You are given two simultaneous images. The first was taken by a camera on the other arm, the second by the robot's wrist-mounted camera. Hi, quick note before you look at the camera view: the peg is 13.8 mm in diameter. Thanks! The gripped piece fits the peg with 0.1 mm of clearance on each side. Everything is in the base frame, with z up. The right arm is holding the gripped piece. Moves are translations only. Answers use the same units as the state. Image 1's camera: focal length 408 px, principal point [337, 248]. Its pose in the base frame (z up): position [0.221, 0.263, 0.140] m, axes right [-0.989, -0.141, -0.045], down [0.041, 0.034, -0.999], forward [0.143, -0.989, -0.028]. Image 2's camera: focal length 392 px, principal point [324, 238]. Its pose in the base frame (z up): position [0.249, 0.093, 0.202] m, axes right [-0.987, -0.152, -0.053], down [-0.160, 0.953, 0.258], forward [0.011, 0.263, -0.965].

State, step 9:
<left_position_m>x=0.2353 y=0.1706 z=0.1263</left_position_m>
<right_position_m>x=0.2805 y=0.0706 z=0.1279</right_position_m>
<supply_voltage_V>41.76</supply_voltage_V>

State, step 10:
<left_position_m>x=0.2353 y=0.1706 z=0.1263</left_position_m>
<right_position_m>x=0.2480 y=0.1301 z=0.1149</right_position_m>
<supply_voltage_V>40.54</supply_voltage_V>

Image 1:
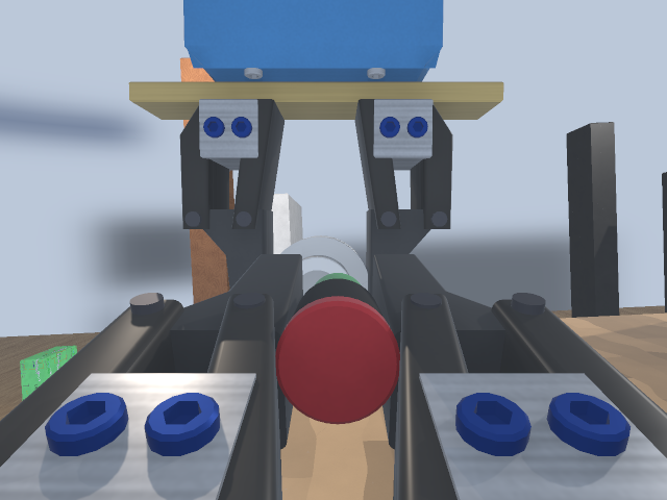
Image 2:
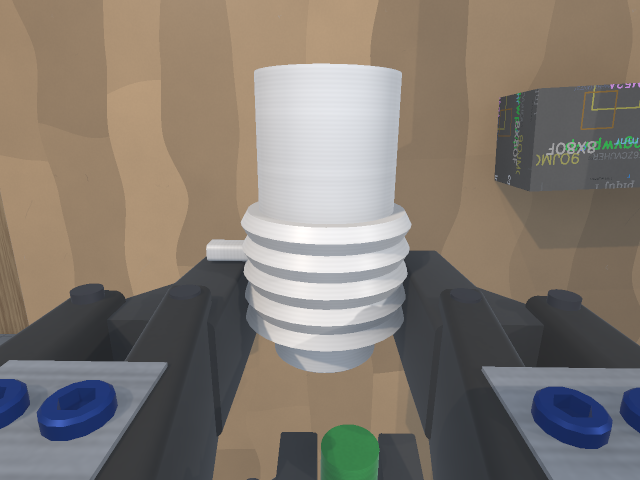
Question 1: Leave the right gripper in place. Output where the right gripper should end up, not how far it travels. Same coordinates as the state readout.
x=0.2480 y=0.1301 z=0.1149

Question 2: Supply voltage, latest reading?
40.54 V

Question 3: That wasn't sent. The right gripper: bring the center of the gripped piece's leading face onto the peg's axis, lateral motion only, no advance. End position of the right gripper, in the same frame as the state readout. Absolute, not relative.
x=0.2416 y=0.1293 z=0.1170
